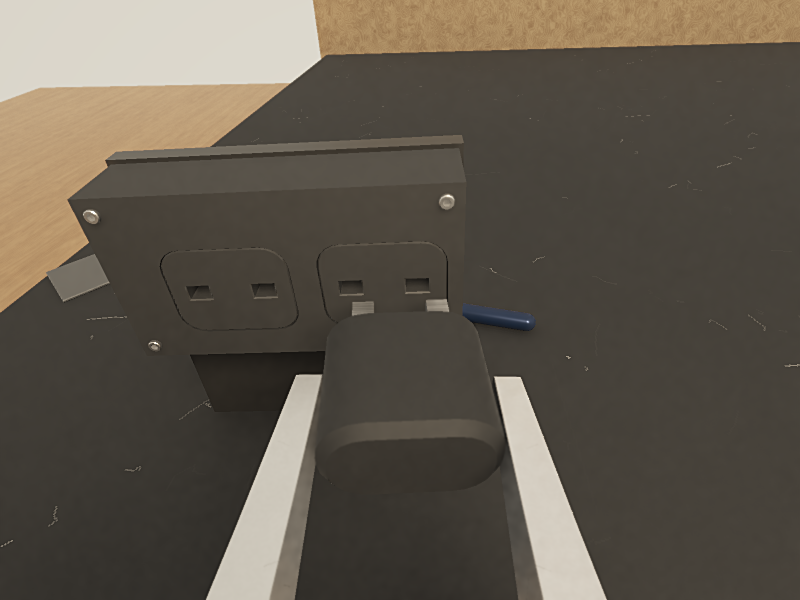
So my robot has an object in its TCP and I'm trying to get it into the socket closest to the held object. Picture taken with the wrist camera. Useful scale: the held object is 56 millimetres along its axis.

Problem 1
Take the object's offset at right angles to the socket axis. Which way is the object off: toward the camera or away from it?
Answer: Toward the camera, 3.2 mm.
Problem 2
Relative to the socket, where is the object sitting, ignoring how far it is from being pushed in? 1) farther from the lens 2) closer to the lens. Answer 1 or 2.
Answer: 2
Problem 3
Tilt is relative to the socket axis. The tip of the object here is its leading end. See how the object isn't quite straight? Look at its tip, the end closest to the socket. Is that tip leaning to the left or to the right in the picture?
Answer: Left
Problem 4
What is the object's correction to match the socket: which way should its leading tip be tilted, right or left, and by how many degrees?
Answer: Right, 4 degrees
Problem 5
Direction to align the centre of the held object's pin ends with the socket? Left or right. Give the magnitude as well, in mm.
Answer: left, 5.3 mm
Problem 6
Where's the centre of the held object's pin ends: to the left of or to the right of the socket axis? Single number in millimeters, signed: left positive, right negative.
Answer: -5.3
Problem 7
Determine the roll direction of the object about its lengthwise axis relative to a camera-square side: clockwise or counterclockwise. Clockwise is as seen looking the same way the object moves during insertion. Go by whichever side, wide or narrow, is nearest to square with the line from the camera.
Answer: clockwise
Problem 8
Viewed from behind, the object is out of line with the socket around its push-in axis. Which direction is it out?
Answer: Clockwise
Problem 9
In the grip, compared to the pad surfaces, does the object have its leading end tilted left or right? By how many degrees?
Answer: left, 4°
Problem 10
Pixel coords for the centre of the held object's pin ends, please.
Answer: (399,304)
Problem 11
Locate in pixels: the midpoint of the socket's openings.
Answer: (383,287)
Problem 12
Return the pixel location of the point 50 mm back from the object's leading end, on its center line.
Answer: (409,444)
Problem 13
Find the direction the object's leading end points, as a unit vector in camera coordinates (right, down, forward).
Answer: [-0.05, -0.61, 0.79]
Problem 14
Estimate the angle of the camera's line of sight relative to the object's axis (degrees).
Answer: 39°
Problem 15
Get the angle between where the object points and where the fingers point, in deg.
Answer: 4°
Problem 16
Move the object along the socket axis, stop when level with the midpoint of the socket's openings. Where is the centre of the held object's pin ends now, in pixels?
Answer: (400,279)
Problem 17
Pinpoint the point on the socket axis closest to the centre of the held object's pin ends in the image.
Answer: (382,312)
